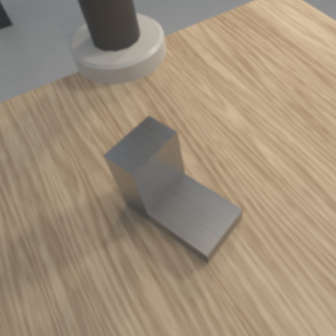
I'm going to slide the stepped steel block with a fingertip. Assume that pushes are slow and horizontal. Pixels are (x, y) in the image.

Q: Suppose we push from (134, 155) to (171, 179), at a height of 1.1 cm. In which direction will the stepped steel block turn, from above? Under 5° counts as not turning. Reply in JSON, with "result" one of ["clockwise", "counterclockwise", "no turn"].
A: {"result": "clockwise"}
